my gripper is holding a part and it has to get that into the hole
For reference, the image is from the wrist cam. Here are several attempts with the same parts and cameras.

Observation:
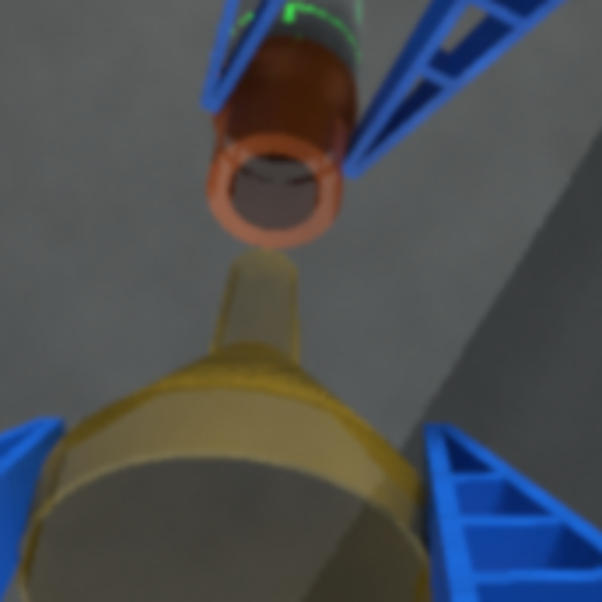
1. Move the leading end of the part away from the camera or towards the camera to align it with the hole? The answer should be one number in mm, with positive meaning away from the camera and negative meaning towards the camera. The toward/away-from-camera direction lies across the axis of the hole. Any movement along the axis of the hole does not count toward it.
0.0
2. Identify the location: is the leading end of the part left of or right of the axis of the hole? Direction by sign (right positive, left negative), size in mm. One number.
0.0
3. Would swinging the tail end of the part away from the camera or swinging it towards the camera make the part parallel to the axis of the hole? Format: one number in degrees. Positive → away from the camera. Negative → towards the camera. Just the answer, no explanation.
0
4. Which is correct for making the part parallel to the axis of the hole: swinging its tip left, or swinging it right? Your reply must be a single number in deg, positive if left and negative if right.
0
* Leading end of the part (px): [263, 276]

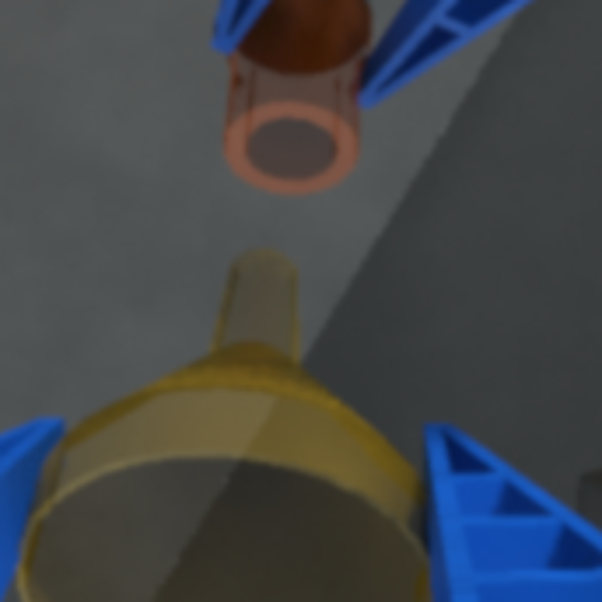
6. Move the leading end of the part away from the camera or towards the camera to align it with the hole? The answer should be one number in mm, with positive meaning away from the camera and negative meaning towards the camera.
+2.4
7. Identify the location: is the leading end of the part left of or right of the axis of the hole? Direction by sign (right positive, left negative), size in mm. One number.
-3.0
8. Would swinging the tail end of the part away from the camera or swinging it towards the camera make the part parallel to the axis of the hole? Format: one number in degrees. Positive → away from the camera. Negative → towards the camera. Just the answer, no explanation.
+16
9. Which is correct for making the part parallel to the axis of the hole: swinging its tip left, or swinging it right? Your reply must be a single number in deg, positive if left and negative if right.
+2
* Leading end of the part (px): [263, 276]

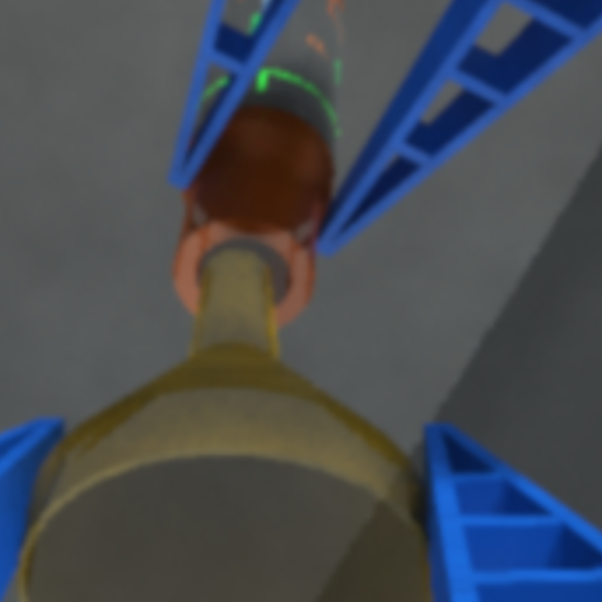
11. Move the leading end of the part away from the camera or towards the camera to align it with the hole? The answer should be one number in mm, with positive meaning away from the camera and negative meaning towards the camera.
+5.7
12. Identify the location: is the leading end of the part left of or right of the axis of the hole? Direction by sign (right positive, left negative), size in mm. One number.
-1.0
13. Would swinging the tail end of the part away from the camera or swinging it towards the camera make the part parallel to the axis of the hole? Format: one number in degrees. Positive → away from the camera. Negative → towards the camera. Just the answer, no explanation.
+1
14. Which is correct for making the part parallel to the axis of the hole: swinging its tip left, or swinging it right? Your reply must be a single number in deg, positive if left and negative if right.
-4
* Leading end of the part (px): [236, 277]

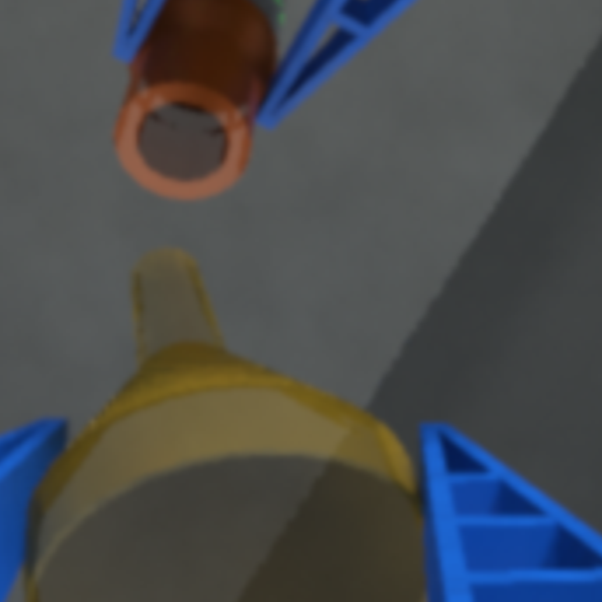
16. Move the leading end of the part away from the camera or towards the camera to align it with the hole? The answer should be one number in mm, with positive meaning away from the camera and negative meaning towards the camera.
-6.8
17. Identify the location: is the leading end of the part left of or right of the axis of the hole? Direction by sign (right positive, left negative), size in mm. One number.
+1.8
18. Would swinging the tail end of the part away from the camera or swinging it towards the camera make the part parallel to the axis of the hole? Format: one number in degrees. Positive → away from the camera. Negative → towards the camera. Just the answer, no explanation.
+4
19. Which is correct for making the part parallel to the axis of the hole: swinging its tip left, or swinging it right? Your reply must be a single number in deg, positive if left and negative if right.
-14
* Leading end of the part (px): [164, 275]

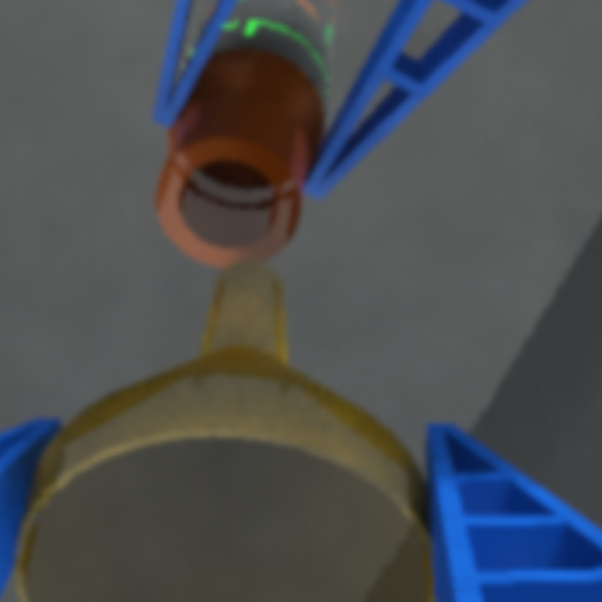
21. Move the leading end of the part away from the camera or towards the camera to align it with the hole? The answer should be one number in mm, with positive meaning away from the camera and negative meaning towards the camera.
-9.0
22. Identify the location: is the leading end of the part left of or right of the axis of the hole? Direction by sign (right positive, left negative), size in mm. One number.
+5.4
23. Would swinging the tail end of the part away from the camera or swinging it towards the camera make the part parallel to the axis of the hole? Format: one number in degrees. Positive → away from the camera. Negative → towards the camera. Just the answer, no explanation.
-1
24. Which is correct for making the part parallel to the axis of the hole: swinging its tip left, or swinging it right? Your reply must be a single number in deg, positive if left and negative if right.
-3
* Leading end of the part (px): [249, 289]

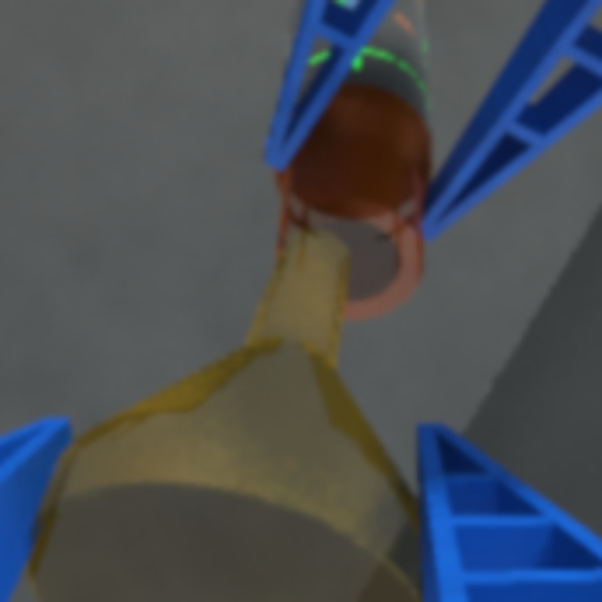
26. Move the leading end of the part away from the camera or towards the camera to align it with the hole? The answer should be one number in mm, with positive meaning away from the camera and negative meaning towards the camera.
+3.0
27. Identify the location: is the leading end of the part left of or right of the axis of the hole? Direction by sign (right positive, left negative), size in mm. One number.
-4.9
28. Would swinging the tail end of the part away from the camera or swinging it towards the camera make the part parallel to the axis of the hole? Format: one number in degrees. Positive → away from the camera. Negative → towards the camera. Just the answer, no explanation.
-7
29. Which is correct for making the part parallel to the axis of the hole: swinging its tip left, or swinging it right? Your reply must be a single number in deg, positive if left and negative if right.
+7
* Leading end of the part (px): [316, 255]

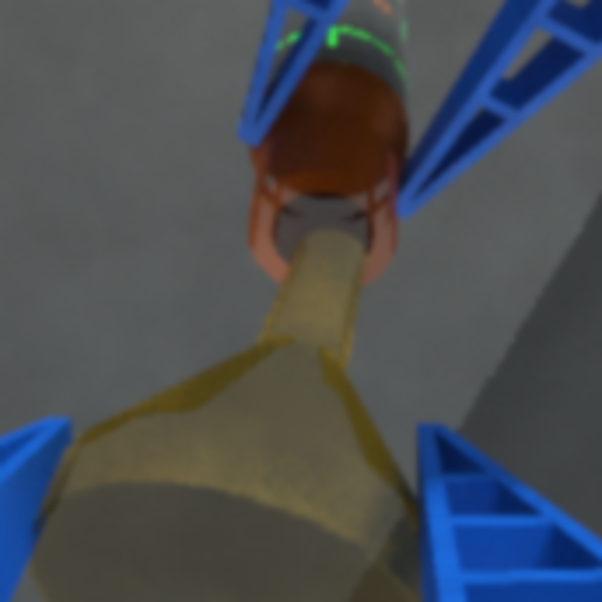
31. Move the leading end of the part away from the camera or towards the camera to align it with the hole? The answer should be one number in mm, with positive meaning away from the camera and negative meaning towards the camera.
-0.7
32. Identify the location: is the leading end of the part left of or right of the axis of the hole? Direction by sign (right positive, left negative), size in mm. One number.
+1.6
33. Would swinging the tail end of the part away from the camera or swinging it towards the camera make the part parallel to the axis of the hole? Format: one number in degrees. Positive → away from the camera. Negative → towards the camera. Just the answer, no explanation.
-8
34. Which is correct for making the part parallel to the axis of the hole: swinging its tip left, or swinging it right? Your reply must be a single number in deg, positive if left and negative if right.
+10
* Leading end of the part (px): [332, 255]

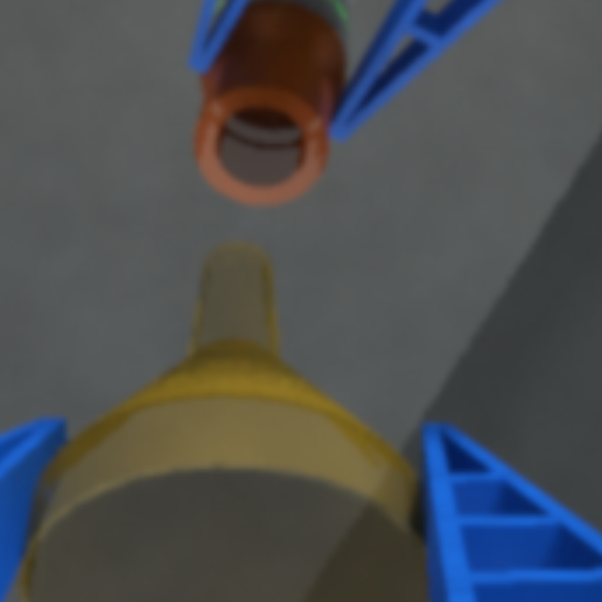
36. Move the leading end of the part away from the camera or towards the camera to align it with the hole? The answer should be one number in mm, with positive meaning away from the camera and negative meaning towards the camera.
-5.6
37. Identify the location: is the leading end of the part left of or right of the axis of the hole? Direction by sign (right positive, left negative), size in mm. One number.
-0.5
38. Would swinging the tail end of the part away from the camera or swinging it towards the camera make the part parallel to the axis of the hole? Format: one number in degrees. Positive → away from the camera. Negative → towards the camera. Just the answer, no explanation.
-3
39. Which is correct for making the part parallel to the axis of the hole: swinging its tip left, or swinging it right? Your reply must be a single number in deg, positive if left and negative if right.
-5
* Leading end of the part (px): [237, 268]
